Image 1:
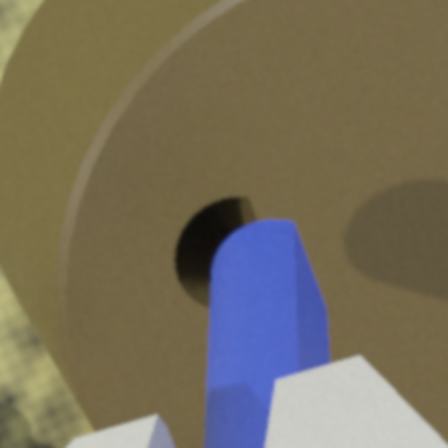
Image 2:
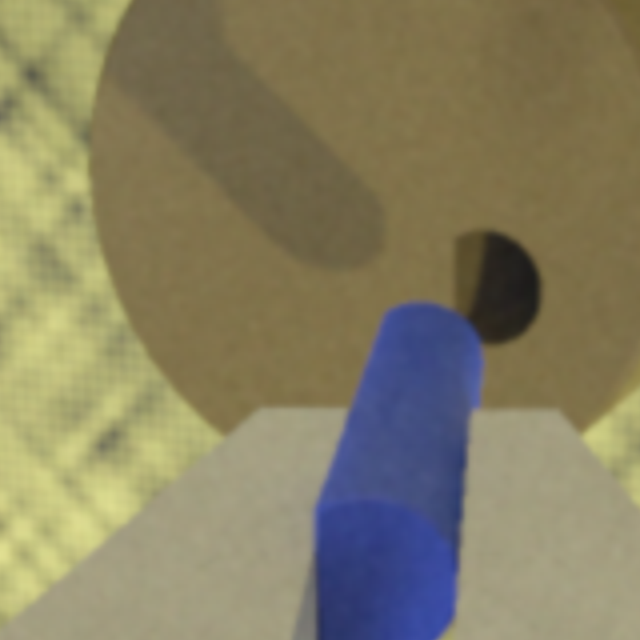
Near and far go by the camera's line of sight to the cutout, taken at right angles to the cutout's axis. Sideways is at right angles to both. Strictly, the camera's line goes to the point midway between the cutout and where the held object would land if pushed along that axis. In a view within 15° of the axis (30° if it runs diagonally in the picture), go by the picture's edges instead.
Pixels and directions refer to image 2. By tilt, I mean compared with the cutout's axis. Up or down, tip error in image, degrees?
Up 9°
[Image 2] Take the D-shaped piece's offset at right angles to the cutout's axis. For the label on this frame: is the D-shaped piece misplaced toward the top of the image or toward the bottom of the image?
Bottom
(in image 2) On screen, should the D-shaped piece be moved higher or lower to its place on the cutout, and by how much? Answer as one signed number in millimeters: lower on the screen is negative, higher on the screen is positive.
+3.3 mm
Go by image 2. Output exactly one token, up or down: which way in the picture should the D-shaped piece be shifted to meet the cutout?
up
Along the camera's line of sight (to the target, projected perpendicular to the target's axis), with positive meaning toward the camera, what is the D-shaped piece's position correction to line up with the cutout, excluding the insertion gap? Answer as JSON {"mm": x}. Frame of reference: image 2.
{"mm": 2.5}
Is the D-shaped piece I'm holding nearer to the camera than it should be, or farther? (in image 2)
It's farther than it should be.
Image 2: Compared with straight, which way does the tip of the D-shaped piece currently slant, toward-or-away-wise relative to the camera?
Away from the camera
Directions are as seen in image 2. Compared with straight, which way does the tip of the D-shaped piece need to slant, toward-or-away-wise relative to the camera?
Toward the camera
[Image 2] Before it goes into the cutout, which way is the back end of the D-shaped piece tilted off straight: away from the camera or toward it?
The back end is tilted 17° toward the camera.
